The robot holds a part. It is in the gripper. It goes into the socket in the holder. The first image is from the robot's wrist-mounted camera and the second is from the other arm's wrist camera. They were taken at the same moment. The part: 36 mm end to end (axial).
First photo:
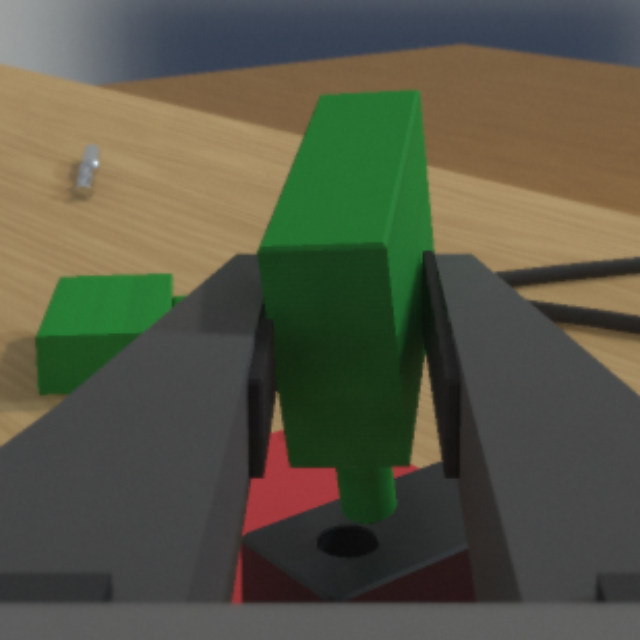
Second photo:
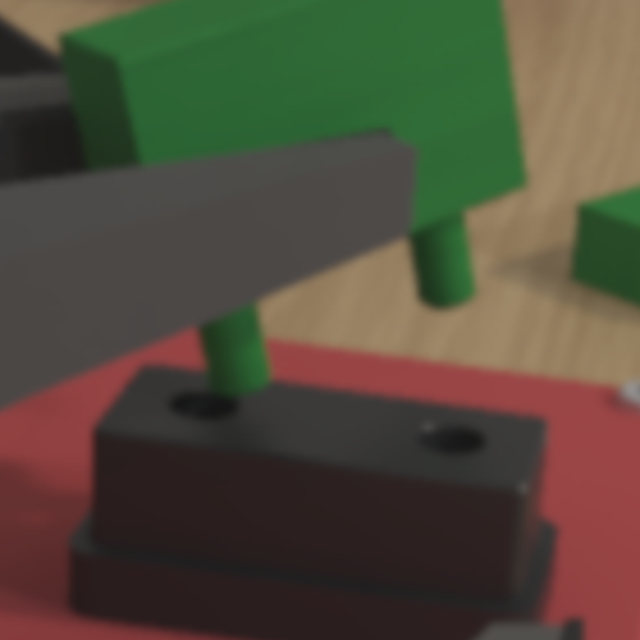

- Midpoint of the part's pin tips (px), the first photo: (380, 441)
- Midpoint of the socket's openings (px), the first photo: (431, 507)
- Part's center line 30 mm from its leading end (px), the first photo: (354, 210)
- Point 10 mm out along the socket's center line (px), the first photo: (432, 423)
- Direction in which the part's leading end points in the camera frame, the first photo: [0.10, 0.91, 0.39]
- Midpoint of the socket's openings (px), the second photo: (327, 421)
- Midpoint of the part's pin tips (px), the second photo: (347, 341)
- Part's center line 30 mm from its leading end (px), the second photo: (292, 49)
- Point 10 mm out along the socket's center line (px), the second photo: (333, 324)
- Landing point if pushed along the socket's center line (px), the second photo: (344, 386)
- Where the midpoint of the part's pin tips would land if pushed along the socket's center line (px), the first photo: (380, 480)
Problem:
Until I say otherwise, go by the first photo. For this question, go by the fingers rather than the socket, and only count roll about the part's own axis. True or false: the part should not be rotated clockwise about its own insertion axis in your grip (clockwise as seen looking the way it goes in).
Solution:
True
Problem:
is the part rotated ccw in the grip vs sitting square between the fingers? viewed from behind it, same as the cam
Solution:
no
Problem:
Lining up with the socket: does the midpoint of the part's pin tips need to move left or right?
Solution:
Right
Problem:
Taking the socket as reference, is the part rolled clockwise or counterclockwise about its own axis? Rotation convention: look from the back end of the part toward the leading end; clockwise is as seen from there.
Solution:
Counterclockwise
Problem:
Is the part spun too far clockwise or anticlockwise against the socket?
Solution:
anticlockwise
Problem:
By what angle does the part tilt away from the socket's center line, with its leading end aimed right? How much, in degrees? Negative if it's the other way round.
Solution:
5
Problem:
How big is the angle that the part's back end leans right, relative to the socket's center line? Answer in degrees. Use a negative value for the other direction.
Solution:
-5
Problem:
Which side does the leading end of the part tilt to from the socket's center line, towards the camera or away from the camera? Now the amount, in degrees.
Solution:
Away, 12 degrees
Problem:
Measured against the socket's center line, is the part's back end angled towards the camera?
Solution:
Yes
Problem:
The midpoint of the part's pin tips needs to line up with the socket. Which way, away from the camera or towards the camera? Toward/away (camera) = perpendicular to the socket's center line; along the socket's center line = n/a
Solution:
Towards
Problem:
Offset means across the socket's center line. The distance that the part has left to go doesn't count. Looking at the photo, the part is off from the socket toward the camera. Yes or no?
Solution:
No
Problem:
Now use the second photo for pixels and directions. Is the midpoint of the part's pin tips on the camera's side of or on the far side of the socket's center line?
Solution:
Far side
